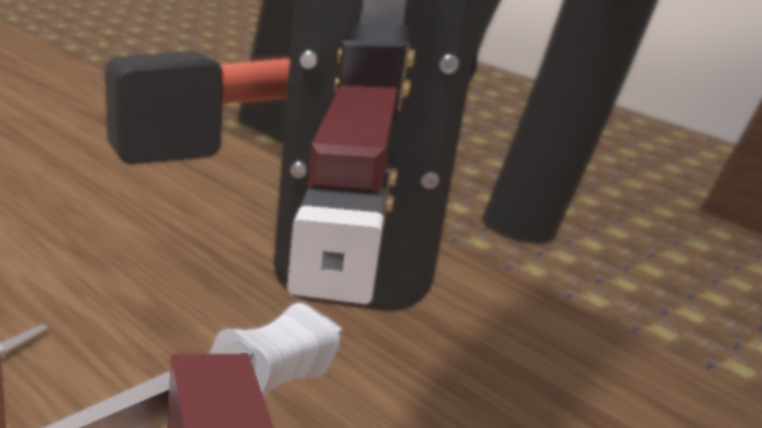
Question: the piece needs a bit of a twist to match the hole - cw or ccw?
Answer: ccw
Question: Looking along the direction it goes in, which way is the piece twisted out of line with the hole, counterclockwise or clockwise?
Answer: It's twisted 17° clockwise out of line.
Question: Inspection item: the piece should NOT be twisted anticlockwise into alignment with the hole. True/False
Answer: False
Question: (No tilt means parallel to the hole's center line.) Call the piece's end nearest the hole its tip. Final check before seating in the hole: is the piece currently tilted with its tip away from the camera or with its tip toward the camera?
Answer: It is tilted with its tip 3° away from the camera.
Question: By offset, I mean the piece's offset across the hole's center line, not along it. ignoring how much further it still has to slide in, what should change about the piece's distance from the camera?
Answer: make it farther
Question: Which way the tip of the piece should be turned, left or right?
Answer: It should be turned to the left.
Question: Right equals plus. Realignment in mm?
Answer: -2.6 mm
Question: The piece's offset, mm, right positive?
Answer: 2.6 mm
